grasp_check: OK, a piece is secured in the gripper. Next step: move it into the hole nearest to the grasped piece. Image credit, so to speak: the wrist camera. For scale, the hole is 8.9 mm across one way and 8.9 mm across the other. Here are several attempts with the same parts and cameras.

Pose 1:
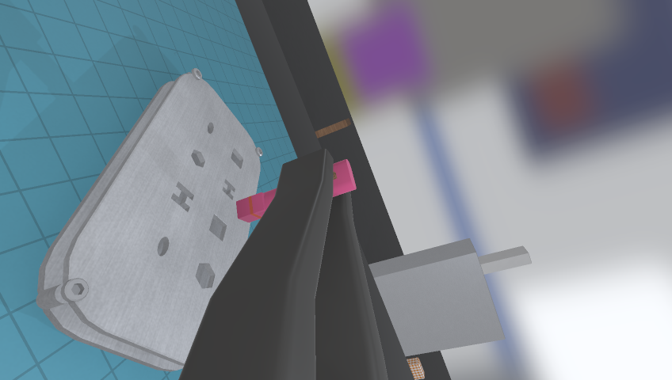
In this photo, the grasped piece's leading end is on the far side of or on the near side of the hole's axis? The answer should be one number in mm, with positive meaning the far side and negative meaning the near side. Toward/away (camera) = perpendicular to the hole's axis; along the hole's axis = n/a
3.1
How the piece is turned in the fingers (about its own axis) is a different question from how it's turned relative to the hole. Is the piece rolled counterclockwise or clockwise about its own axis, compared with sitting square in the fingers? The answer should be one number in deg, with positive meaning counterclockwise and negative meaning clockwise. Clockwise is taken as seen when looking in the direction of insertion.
23
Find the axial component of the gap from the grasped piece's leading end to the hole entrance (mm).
11.2 mm

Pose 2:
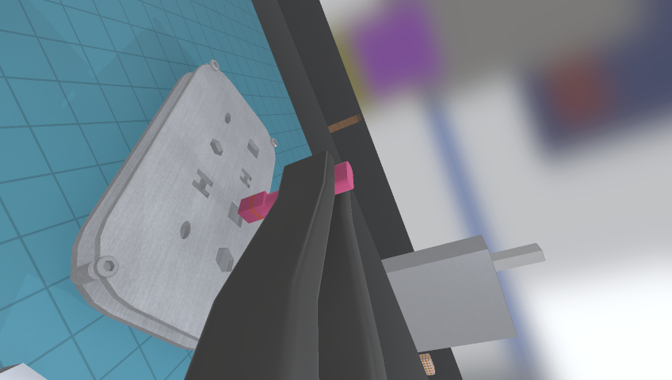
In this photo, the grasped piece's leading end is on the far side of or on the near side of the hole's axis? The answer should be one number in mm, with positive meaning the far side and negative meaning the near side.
0.0
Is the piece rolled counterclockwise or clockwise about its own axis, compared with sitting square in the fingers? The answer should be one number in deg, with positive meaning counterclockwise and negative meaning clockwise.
0
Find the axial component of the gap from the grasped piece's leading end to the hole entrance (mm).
4.2 mm

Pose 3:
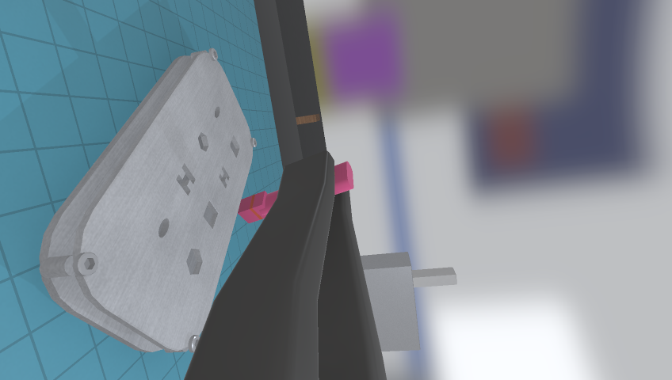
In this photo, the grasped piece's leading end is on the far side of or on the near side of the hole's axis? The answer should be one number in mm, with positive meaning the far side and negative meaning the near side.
4.7
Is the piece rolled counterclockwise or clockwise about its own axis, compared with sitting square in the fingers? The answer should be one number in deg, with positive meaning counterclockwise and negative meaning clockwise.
0
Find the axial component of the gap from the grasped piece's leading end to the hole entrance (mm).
12.9 mm

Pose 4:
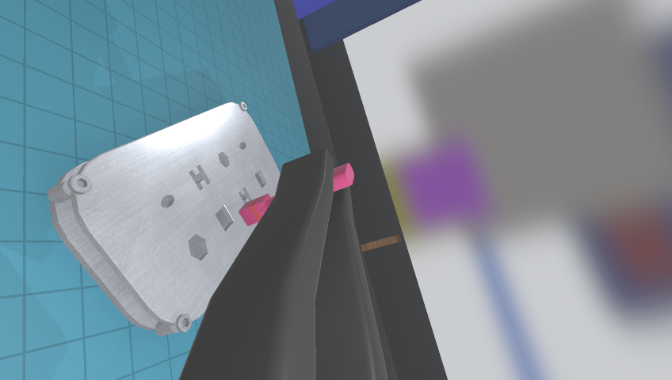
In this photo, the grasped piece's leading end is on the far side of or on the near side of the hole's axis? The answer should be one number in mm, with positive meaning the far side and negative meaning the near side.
-2.3
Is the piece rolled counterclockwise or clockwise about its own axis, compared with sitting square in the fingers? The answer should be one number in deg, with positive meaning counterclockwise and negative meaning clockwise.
-22
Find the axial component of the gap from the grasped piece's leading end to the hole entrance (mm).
12.6 mm

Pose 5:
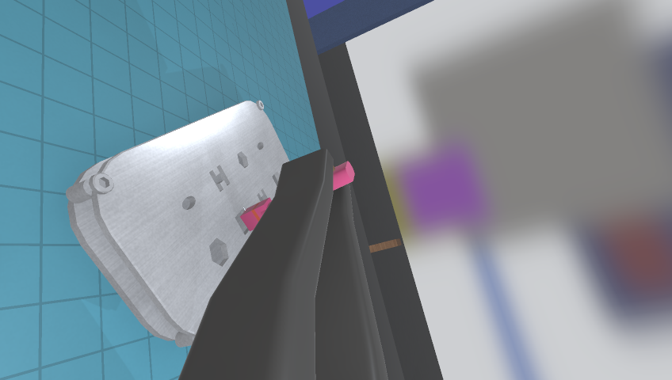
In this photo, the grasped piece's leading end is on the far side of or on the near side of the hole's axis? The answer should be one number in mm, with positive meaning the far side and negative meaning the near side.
0.5
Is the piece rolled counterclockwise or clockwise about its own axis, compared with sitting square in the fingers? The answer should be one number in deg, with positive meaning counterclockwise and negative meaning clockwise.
-25
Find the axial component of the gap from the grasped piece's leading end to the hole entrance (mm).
1.5 mm

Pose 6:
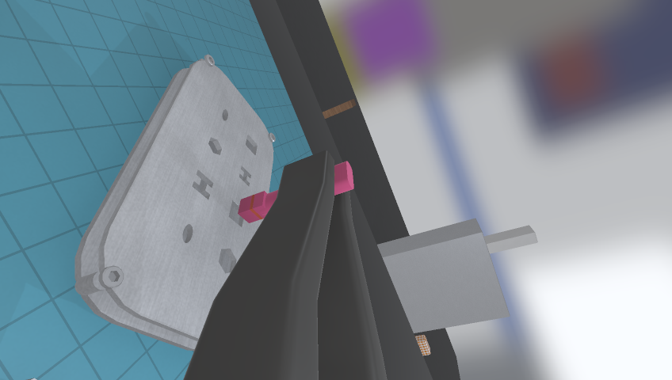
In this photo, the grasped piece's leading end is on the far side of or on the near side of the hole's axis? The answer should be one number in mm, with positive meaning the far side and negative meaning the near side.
0.4
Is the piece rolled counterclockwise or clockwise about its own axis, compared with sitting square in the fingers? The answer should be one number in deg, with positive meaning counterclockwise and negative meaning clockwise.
3
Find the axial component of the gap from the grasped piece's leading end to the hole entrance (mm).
3.5 mm

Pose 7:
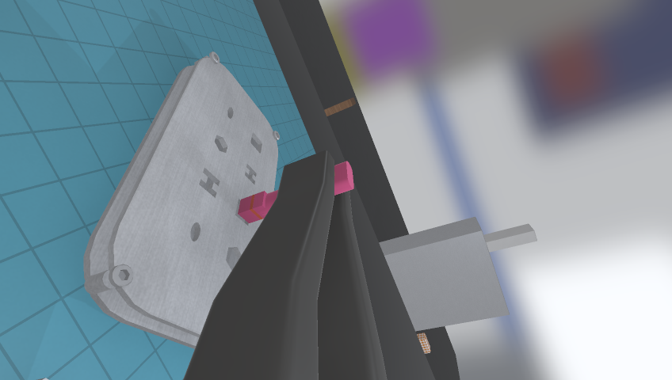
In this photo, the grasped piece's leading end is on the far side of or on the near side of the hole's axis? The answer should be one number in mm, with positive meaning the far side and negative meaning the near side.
0.2
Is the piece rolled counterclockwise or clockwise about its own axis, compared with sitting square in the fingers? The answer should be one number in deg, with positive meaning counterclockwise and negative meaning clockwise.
3
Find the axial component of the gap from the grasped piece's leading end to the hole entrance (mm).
0.3 mm

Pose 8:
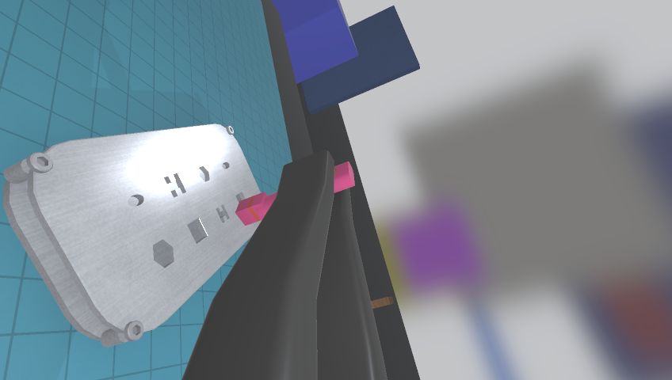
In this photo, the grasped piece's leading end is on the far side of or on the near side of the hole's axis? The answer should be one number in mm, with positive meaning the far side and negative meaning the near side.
3.1
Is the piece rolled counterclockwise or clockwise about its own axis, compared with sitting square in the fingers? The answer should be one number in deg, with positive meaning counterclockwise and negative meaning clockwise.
-10
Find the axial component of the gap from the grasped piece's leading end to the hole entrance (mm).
20.7 mm
